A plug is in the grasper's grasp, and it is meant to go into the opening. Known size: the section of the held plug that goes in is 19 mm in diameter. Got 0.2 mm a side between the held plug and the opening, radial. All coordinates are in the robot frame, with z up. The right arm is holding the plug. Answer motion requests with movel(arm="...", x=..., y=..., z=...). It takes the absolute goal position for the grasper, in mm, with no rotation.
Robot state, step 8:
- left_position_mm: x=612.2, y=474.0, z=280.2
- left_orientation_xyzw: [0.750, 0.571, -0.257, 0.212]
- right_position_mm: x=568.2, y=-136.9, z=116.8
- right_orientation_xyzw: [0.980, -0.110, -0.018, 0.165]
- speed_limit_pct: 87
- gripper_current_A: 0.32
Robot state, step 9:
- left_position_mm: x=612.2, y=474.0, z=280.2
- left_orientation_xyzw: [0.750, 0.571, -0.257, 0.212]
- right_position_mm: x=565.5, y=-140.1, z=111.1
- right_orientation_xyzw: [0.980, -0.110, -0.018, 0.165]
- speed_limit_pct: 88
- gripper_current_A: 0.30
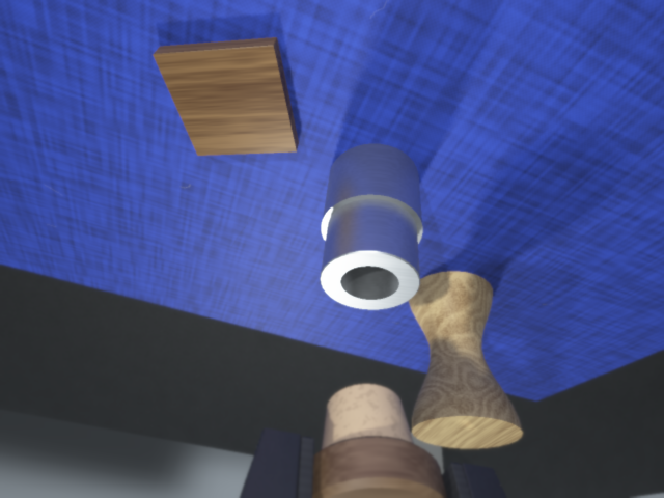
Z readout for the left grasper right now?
280.2

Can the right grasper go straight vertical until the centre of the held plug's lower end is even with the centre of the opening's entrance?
movel(arm="right", x=565.5, y=-140.1, z=64.9)

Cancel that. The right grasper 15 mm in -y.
movel(arm="right", x=565.5, y=-155.1, z=111.1)
